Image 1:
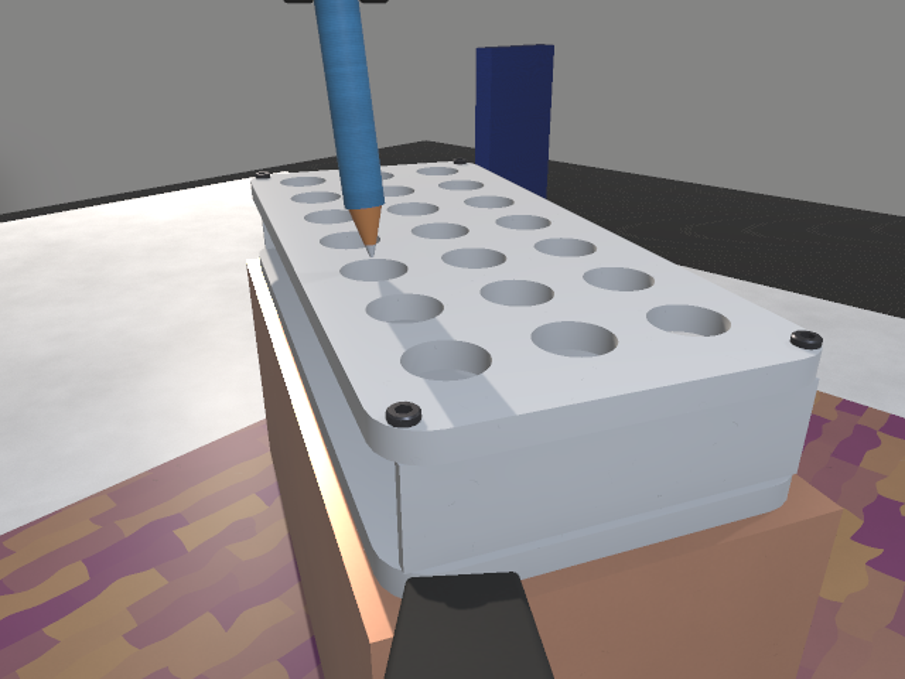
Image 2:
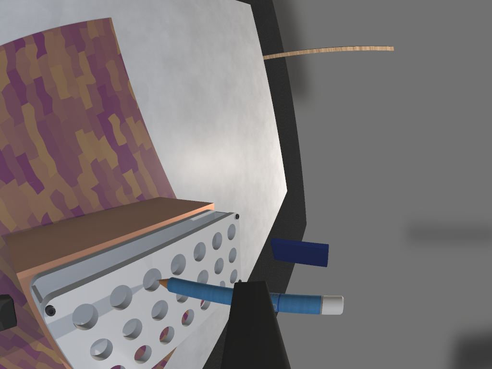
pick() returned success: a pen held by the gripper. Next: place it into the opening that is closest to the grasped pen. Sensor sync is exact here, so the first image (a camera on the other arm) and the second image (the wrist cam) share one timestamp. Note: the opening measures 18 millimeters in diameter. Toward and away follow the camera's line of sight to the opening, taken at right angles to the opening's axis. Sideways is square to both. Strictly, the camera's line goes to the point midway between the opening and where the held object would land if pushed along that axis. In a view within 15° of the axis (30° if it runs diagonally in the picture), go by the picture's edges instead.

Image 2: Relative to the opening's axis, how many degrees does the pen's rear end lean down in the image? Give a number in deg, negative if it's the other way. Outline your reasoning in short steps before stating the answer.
Leading end at (156, 280)
50 mm back along its center line: (220, 294)
If it were straight, that would be at (216, 304)
The difference has a component of 10.5 px up in the image
At about 1.64 px/mm, that's 10.5 / 1.64 = 6.4 mm
Its rear end leans asin(6.4 / 50) = 7° that way, so its leading end points down in the image
Answer: -7
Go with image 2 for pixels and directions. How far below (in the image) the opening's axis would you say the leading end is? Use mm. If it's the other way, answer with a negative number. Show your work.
Leading end at (156, 280), opening at (152, 280)
Gap along the axis ≈ 3.1 mm
Pushed straight in, it lands at (153, 279)
Its miss has a component of 1.4 px up in the image
Scale that way ≈ 1.36 px/mm
Offset = 1.4 / 1.36 = 1.0 mm
Answer: -1.0
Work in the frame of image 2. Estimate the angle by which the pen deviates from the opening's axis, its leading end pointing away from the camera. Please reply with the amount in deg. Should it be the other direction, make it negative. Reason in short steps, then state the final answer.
If it were straight, the pen would be seen about 47° from end-on
It's seen about 50° from end-on
Its rear end leans 50 - 47 = 3° farther from the camera, so its leading end points closer to the camera
Answer: -3
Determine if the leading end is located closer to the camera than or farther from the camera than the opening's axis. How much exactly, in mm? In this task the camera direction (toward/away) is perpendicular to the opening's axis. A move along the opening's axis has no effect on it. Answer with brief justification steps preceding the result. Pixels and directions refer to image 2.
Image 2: leading end at (156, 280), opening at (152, 280)
Image 1: leading end at (372, 256), opening at (374, 269)
Let g be the gap along the axis, d the offset away from image 2's camera, and s the offset downward in image 2
s ≈ -1.0 mm
In image 2 it looks 2.8 mm out along the axis: 0.72 g + 0.7 d = 2.8
In image 1 it looks 3.3 mm out along the axis: 0.94 g + 0.28 d - 0.17 s = 3.3
Solving: g = 3.1 mm, d = 0.8 mm
Answer: 0.8 mm farther
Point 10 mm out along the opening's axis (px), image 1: (372, 232)
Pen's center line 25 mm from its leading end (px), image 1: (358, 159)
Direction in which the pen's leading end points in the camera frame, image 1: [0.10, 0.94, 0.33]
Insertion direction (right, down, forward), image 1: [0.00, 0.91, 0.42]
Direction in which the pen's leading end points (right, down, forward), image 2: [-0.94, 0.03, 0.34]
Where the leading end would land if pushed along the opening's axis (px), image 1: (372, 268)
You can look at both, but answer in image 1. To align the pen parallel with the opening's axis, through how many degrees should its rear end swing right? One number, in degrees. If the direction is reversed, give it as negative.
5
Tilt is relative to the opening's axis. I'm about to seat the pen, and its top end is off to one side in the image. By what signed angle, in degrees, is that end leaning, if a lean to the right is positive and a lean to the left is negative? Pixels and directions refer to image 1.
-5°
